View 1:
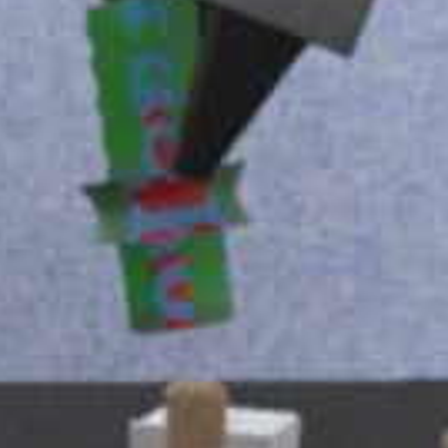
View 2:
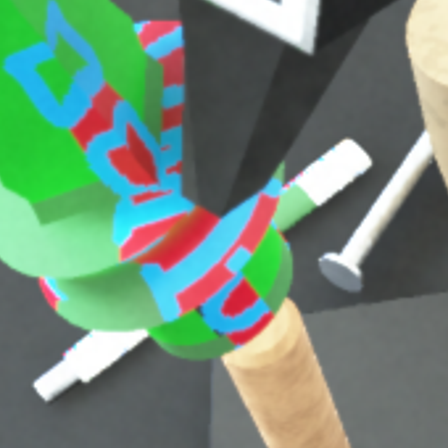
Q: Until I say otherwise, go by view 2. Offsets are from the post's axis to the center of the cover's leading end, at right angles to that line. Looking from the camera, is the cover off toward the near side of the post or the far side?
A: Near side

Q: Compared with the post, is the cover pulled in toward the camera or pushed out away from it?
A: Pulled in

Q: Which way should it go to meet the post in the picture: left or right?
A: Right

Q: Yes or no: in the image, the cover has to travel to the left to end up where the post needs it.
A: No

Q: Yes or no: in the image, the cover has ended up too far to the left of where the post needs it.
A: Yes

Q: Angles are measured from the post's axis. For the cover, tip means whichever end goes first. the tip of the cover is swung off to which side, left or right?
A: right

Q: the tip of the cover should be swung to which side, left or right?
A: left
